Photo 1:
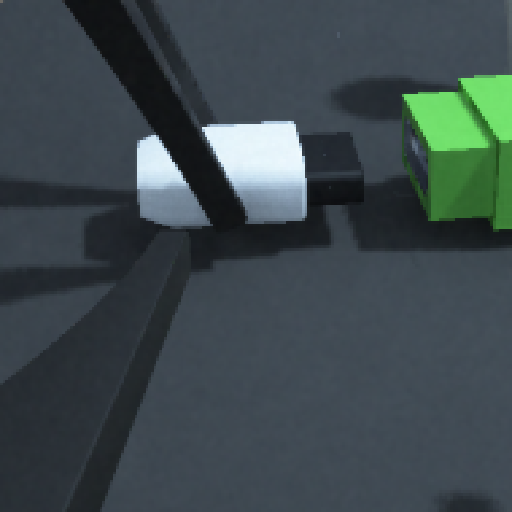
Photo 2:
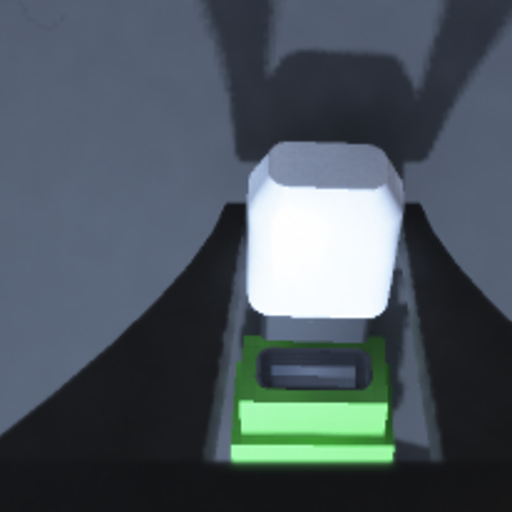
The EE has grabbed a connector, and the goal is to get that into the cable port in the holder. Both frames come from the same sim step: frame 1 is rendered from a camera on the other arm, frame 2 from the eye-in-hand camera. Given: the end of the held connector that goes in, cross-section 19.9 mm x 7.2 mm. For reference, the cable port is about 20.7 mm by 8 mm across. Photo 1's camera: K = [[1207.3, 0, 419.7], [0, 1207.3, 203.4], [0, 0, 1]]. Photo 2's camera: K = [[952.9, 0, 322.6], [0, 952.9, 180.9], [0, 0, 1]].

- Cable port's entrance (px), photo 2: (314,368)
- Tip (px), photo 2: (314,326)
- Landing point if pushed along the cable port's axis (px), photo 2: (313,362)
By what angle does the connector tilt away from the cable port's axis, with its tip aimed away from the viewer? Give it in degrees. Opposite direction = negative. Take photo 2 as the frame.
0.1
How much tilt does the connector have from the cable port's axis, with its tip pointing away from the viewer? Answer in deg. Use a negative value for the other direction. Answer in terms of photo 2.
0.1
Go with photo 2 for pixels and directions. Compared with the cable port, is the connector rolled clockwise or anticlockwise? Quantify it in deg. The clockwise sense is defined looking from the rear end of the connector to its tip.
0.0 degrees
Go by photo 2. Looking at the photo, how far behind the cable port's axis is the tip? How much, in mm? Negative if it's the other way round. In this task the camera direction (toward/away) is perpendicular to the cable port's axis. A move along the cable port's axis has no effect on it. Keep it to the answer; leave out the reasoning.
1.4
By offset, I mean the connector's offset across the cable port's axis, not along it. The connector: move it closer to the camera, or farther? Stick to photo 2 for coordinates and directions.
Closer
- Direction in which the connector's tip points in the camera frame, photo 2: [-0.06, 0.69, 0.72]
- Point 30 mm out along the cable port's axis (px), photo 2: (317,269)
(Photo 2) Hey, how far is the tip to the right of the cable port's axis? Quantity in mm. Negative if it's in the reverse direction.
-0.1
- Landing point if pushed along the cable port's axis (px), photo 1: (415,162)
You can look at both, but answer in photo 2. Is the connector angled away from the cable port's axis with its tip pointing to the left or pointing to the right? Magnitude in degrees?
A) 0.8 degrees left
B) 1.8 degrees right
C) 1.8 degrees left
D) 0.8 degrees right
C
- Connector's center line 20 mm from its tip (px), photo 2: (320,256)
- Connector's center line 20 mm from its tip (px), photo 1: (254,172)
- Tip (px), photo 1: (356,166)
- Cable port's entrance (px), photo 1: (415,155)
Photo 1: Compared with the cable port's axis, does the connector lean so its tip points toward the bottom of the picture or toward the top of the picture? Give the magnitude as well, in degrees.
Down, 0.9 degrees
